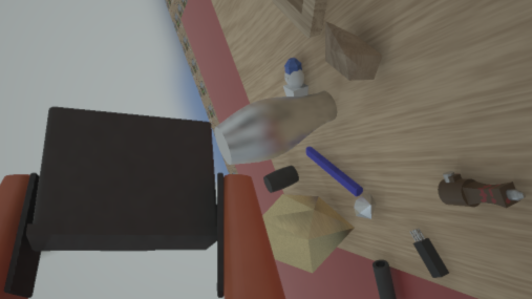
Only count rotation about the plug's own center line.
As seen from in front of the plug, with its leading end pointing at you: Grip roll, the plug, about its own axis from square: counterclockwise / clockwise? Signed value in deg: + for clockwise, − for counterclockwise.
-18

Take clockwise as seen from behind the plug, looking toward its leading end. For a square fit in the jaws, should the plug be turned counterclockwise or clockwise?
counterclockwise

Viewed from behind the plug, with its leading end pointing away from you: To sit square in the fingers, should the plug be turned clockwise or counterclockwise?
counterclockwise
